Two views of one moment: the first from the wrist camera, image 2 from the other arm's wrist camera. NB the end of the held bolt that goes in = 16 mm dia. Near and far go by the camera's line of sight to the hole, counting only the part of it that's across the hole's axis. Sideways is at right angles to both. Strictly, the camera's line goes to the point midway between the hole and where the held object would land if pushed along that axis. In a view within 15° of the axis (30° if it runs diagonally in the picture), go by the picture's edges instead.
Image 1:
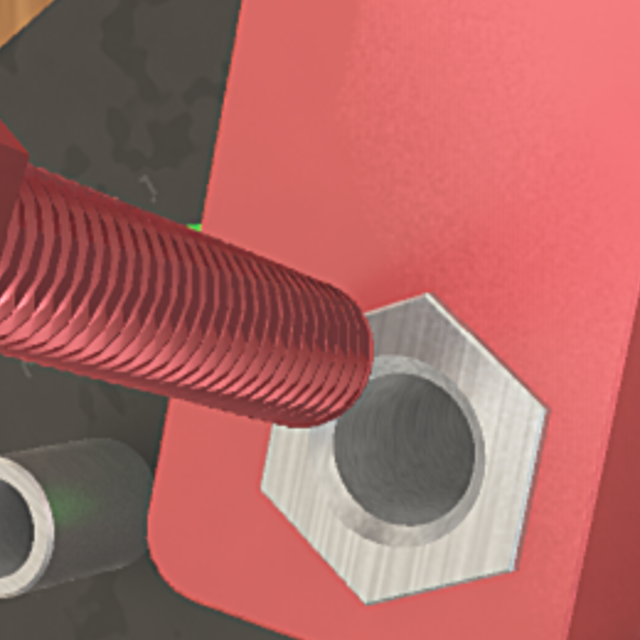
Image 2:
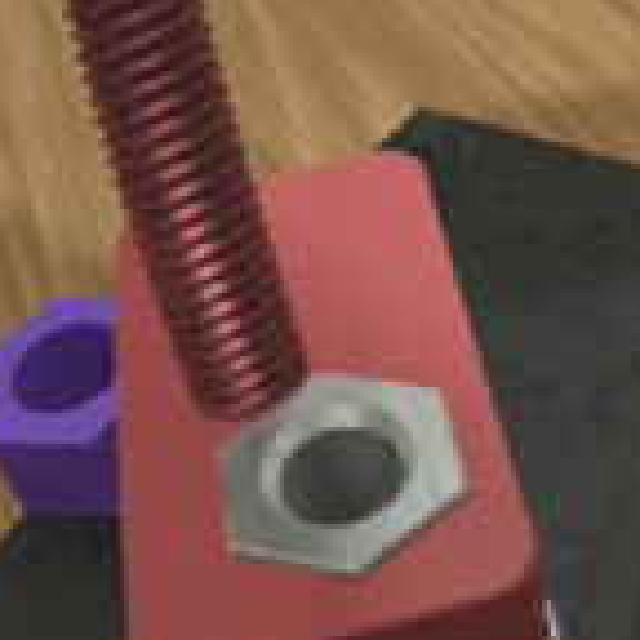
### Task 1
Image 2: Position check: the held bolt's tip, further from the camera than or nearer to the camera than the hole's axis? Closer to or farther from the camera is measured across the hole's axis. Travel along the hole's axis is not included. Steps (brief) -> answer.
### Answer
Image 2: tip at (252, 385), hole at (337, 464)
Image 1: tip at (308, 355), hole at (394, 451)
Let g be the gap along the axis, d the offset away from image 2's camera, and s the offset to the right in image 2
s ≈ -7.0 mm
In image 2 it looks 12.6 mm out along the axis: 0.68 g + 0.73 d + 0.02 s = 12.6
In image 1 it looks -11.7 mm across the axis (down is positive): -0.93 d + 0.36 s = -11.7
Solving: g = 8.1 mm, d = 9.9 mm
=> Further
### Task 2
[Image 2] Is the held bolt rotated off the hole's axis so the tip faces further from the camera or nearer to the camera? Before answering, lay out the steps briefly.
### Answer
Tip at (252, 385)
30 mm back along its center line: (181, 171)
If it were straight, that would be at (189, 195)
The difference has a component of 30.3 px further from the camera
At about 4.97 px/mm, that's 30.3 / 4.97 = 6.1 mm
Its rear end leans asin(6.1 / 30) = 12° that way, so its tip points nearer to the camera
=> Nearer
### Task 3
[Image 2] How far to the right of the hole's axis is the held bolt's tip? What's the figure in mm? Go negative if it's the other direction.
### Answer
-7.0
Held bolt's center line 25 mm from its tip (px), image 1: (192, 317)
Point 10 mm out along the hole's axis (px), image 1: (353, 461)
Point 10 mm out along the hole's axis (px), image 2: (319, 409)
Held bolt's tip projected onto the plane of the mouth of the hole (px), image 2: (267, 429)
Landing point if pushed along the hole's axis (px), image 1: (342, 350)
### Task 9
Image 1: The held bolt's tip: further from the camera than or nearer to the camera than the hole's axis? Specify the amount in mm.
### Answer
3.7 mm further
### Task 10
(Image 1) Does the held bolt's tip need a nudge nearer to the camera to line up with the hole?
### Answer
Yes
